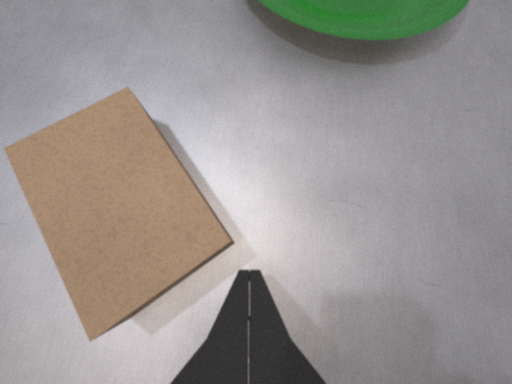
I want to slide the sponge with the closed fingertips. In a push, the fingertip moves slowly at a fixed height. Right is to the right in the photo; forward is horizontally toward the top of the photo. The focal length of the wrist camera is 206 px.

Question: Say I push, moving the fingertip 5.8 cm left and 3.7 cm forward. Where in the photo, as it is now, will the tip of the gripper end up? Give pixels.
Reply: [146, 210]

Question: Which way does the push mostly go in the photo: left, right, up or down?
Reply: left

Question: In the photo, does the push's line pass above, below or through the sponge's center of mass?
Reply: Through it

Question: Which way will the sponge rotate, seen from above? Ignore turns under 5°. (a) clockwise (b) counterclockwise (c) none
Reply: c
